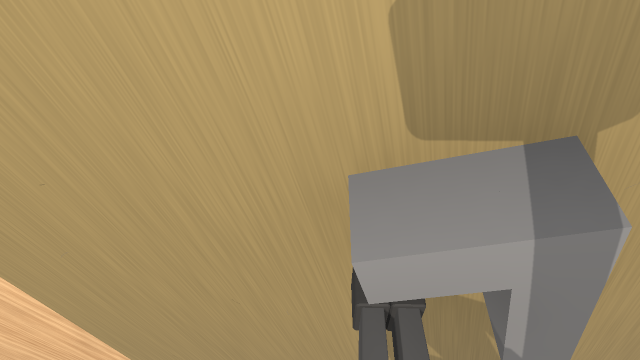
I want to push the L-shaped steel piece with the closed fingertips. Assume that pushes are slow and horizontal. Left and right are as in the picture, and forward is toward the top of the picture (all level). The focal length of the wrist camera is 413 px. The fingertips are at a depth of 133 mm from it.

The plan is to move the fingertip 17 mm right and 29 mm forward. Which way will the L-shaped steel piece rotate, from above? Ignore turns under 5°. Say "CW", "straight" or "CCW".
CW

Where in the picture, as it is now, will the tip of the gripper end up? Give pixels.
[459, 219]

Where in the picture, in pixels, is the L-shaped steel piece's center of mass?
[501, 257]
